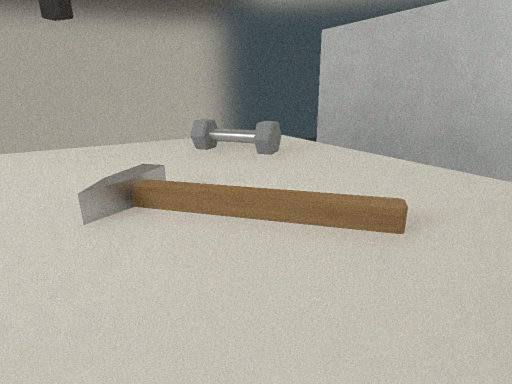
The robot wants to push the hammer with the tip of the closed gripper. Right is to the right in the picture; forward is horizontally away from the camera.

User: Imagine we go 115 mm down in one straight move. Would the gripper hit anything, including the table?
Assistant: No.
